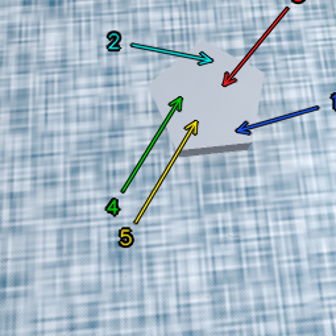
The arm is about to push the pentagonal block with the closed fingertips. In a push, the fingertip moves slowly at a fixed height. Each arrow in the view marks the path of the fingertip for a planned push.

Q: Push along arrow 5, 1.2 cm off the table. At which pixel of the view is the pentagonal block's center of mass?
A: (208, 103)

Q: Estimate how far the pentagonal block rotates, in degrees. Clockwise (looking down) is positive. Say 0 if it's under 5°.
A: 0
